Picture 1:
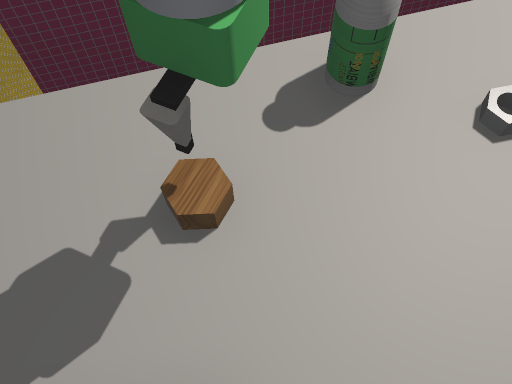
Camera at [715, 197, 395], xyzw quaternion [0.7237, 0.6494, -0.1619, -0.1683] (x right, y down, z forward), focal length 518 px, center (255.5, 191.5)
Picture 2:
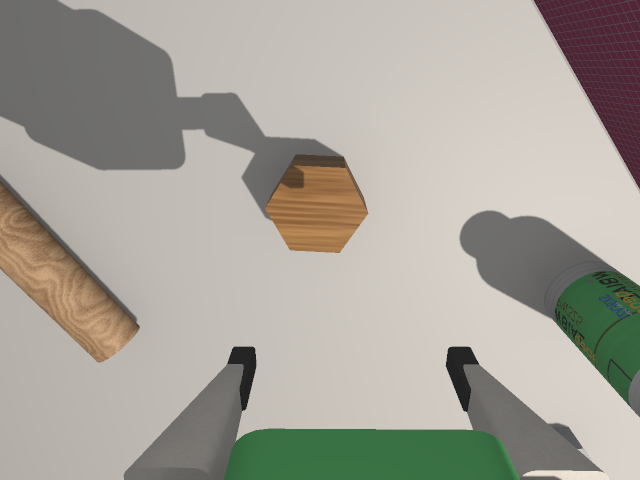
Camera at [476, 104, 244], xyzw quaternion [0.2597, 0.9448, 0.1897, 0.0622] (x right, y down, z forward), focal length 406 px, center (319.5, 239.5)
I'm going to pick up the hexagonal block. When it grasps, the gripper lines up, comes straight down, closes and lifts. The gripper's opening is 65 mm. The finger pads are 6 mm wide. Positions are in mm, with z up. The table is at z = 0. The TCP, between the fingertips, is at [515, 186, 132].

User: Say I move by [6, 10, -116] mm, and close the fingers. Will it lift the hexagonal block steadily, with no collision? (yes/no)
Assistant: no

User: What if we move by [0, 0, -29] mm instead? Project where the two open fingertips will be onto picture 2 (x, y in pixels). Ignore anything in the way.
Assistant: [267, 310] and [427, 310]

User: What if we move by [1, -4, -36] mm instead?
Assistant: [262, 294] and [417, 294]

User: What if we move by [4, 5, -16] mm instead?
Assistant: [262, 342] and [431, 342]
